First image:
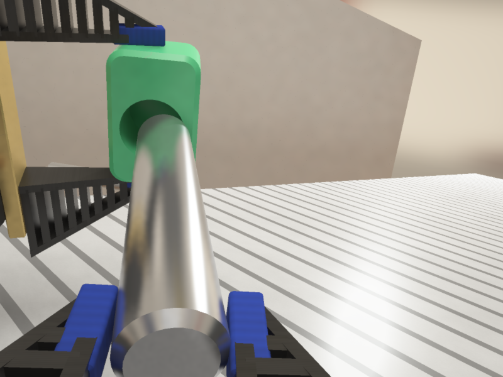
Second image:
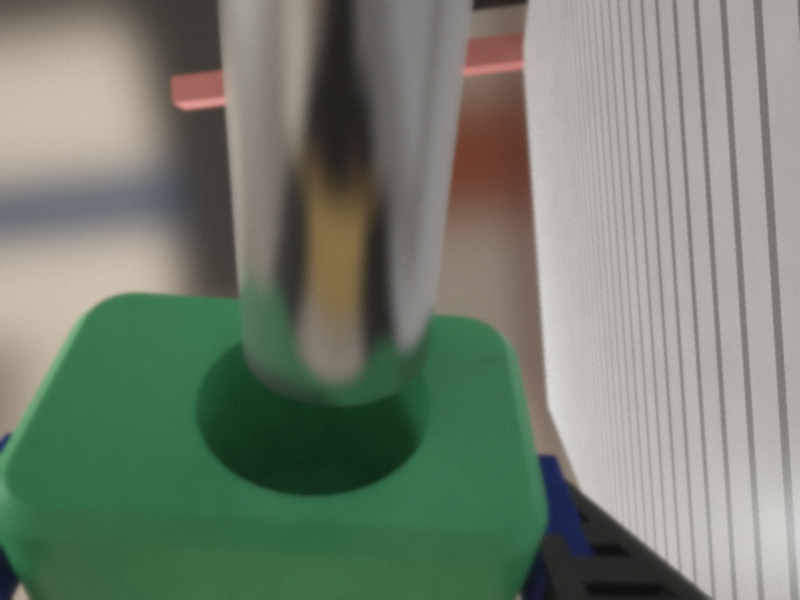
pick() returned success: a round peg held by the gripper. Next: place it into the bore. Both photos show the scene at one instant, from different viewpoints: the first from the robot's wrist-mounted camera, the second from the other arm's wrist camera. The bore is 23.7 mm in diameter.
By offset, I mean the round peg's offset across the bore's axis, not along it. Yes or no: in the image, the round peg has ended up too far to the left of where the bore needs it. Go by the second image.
No

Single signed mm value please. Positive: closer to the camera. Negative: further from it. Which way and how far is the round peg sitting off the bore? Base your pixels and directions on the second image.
-4.4

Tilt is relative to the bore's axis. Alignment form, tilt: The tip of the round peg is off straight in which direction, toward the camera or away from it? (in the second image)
The tip is off straight by 4° toward the camera.
